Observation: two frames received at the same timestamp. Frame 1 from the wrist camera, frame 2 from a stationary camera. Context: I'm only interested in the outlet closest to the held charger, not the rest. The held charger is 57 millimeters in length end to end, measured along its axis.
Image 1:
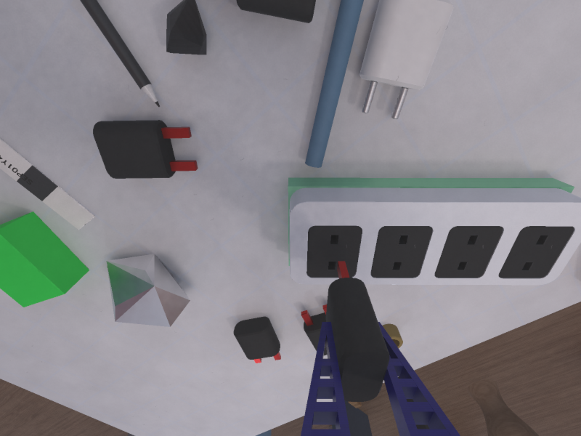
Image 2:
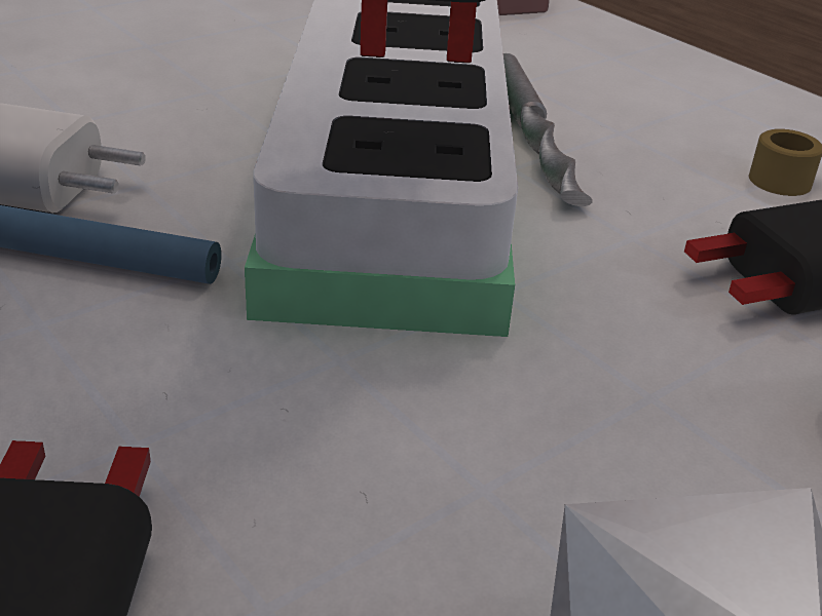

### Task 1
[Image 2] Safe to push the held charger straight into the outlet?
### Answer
Yes. It's lined up and straight, so guide it straight in.
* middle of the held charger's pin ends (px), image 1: (339, 279)
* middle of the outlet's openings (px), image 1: (333, 253)
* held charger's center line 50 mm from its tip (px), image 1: (358, 361)
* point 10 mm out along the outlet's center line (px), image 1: (335, 262)
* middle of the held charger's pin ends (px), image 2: (415, 57)
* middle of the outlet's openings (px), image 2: (408, 146)
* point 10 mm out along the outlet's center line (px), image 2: (410, 112)
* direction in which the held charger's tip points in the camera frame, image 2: [-0.06, 0.82, 0.57]
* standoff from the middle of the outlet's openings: 2.50 cm
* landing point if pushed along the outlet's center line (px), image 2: (410, 146)
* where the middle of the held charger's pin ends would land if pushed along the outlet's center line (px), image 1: (333, 253)
